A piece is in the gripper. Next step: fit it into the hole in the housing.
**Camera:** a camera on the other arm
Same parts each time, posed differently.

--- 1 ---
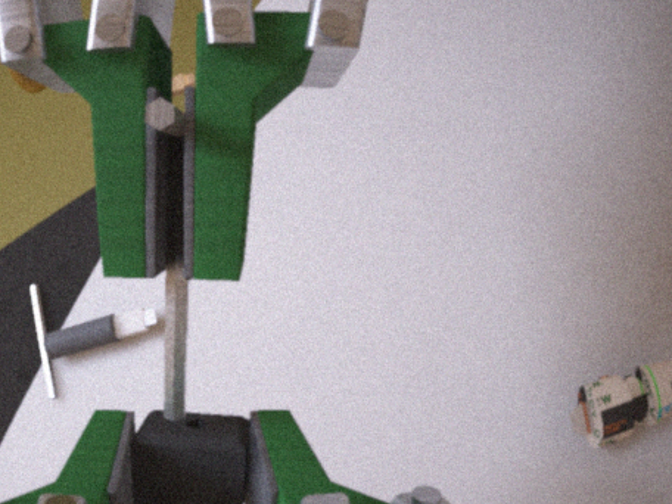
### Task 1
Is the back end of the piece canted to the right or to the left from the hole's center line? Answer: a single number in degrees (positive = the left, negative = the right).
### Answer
-1

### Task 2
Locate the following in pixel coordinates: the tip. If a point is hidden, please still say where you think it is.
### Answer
(174, 416)

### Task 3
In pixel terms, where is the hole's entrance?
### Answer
(196, 423)

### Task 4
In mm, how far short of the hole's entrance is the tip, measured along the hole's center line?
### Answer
2.2 mm

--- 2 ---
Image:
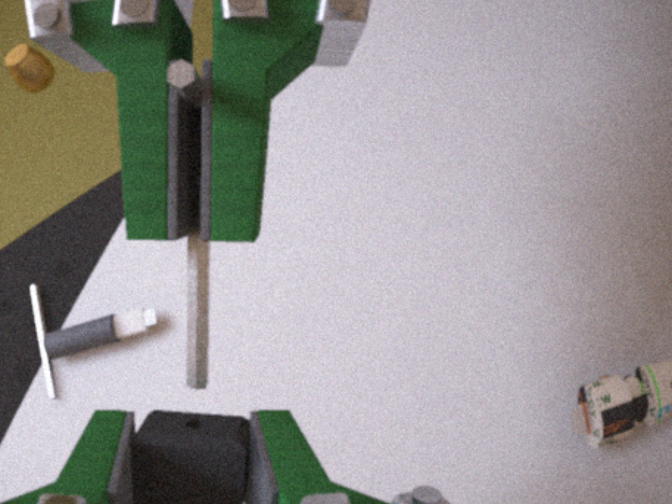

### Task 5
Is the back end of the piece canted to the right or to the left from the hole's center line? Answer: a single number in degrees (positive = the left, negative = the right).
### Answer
0

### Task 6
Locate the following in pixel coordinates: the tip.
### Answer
(197, 386)

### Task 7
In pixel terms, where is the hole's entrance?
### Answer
(196, 423)

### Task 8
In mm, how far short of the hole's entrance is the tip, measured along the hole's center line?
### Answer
7.7 mm

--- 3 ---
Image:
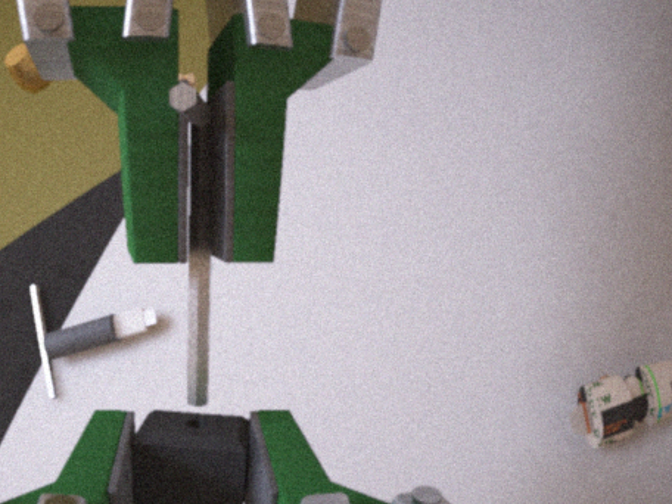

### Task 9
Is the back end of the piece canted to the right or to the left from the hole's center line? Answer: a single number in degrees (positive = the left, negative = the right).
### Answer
0

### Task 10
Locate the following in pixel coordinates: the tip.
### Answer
(197, 403)

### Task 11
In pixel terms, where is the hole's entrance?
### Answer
(196, 423)

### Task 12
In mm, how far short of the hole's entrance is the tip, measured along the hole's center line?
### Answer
4.3 mm

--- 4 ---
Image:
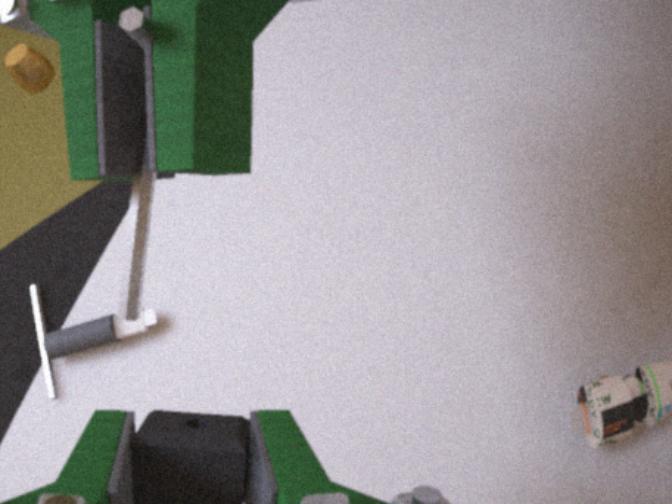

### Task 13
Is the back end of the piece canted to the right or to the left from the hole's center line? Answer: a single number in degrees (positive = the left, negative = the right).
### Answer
-7

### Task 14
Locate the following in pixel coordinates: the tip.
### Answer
(128, 318)

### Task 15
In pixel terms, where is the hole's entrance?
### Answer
(196, 423)

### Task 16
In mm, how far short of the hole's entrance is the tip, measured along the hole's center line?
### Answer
18.8 mm

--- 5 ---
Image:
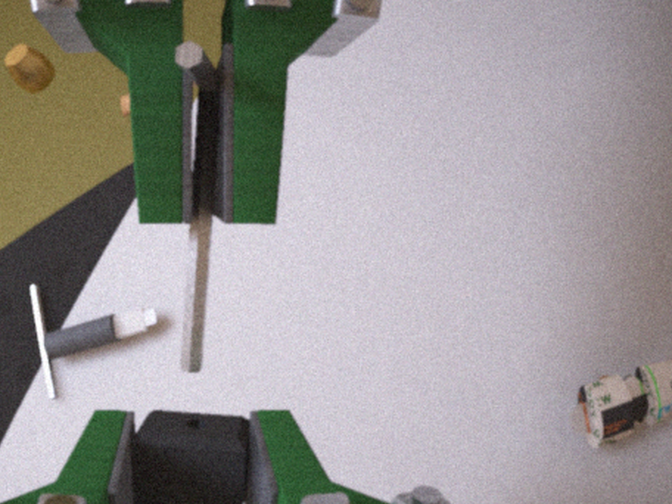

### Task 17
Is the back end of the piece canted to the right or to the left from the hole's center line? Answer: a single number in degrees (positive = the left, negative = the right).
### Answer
-3

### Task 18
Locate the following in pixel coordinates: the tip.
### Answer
(191, 369)

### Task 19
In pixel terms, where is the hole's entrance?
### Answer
(196, 423)

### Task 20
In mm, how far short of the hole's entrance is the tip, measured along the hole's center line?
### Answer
10.7 mm
